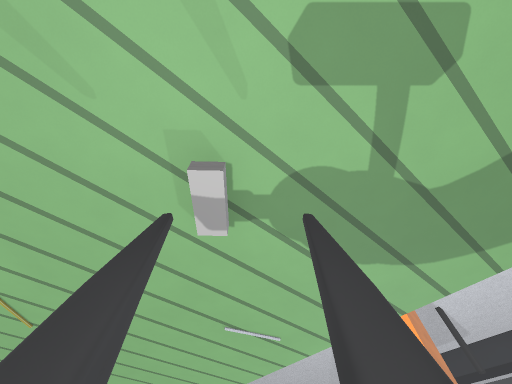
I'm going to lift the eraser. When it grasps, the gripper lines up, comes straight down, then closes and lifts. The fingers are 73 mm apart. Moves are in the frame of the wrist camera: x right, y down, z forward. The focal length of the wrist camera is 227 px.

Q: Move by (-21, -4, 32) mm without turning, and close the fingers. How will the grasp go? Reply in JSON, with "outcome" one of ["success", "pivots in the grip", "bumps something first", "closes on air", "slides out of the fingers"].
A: {"outcome": "success"}

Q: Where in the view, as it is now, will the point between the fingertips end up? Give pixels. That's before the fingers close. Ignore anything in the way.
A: (211, 206)

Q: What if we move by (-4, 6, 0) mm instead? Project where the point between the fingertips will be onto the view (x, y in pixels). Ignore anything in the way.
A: (231, 227)

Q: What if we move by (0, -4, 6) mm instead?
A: (238, 208)
